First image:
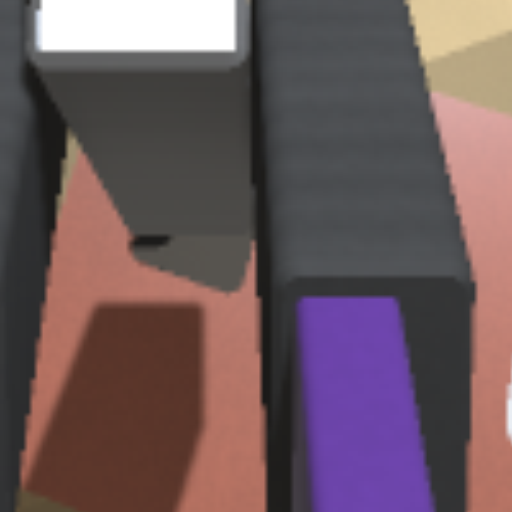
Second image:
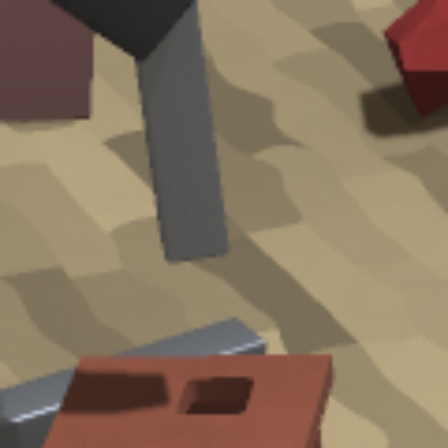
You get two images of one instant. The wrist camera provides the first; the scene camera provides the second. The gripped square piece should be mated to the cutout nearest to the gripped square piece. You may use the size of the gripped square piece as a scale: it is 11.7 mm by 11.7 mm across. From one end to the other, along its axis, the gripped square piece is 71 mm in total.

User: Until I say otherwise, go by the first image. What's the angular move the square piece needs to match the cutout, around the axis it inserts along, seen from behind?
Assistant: 17 degrees clockwise
